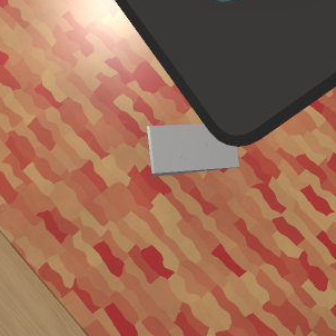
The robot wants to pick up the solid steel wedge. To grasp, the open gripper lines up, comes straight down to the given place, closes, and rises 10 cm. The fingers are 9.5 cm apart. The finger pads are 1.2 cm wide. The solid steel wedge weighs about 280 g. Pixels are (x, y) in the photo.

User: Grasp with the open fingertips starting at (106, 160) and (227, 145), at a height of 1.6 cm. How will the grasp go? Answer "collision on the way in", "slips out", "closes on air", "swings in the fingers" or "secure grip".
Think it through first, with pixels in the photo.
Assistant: Way in: clear.
The fingers overlap it by 0.8 cm from their tips.
They meet a corner or a slope.
That's too steep for friction to hold.
Answer: slips out
